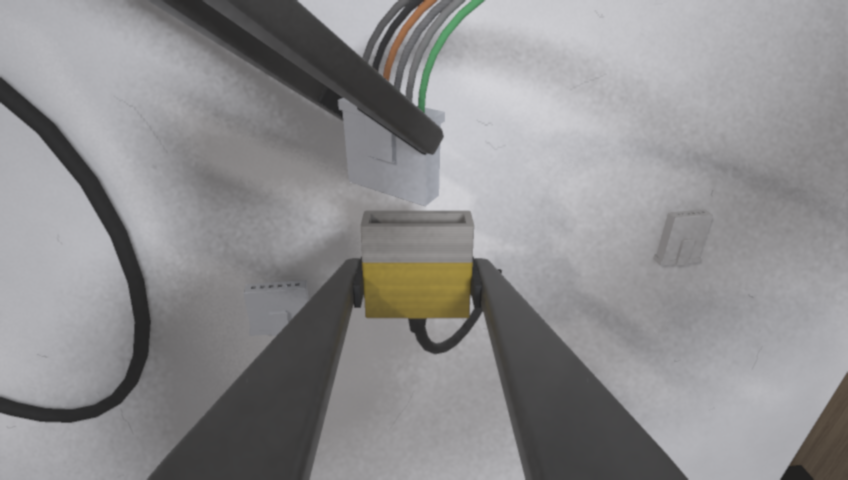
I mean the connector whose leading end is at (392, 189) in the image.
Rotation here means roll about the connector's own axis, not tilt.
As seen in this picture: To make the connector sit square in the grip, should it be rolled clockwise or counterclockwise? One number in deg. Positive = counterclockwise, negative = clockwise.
-27.1
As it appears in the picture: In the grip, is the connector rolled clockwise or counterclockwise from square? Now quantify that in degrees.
counterclockwise, 27.1°
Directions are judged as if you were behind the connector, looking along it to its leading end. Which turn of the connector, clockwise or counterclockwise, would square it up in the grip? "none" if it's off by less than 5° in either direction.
clockwise
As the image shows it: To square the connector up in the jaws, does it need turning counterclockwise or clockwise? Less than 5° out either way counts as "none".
clockwise
